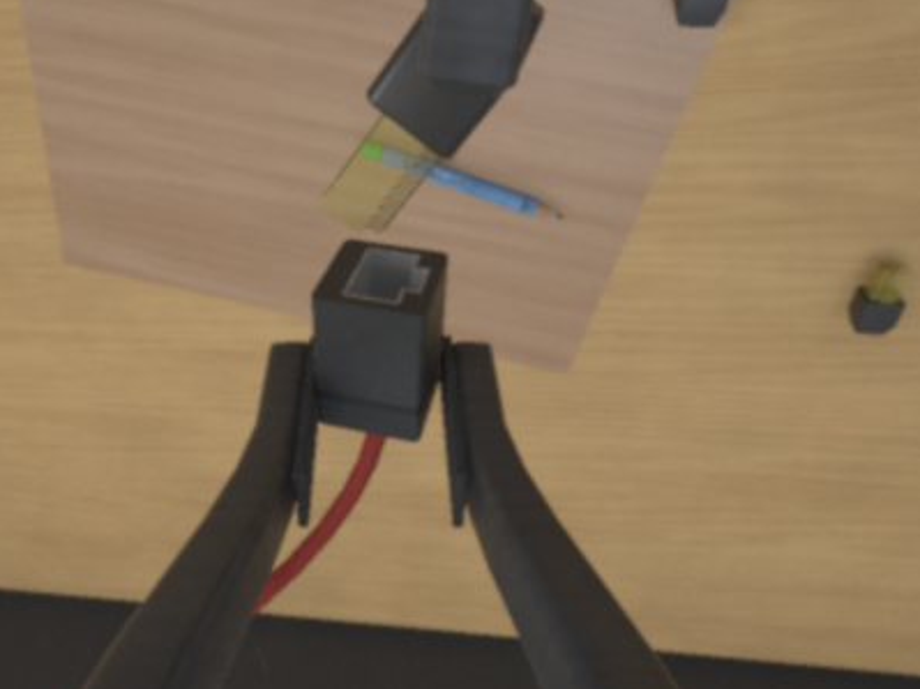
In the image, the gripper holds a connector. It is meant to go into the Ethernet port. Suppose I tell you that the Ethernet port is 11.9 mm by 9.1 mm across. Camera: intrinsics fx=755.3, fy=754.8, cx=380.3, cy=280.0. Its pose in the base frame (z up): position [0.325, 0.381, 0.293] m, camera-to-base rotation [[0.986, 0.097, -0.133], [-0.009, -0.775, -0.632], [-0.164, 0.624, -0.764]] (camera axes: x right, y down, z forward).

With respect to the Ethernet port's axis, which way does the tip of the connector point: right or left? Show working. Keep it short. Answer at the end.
Tip at [349, 205]
10 mm back along its center line: [392, 147]
If it were straight, that would be at [348, 133]
The difference has a component of 44.5 px right
At about 7.96 px/mm, that's 44.5 / 7.96 = 5.6 mm
Its back end leans asin(5.6 / 10) = 34° that way, so its tip points left
Answer: Left
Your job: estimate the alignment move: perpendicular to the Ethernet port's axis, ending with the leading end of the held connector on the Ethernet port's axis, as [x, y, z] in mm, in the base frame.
[4.6, 0.0, 0.2]
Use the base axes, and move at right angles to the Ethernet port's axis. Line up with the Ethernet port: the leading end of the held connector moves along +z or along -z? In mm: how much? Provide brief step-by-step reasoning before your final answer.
Move right ≈ 4.5 mm, along [0.98, -0.02, -0.18]
Move farther from the camera ≈ -1.0 mm, along [-0.18, -0.10, -0.98]
z: 4.5 × -0.18 + -1.0 × -0.98 = 0.2 mm
Answer: +z, 0.2 mm
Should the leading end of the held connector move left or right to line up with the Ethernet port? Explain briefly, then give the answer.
Tip at [349, 205], Ethernet port at [382, 274]
Gap along the axis ≈ 10.3 mm
Pushed straight in, it lands at [350, 270]
Its miss has a component of 32.2 px left
Scale that way ≈ 7.18 px/mm
Offset = 32.2 / 7.18 = 4.5 mm
Answer: Right
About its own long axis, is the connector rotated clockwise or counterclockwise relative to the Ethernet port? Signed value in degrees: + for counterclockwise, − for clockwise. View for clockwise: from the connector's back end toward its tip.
1
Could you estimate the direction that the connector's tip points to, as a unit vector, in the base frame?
[-0.55, -0.82, 0.17]
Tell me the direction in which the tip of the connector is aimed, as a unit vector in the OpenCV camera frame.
[-0.57, 0.68, 0.46]
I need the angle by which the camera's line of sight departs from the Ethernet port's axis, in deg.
57°
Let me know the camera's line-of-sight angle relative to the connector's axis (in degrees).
66°
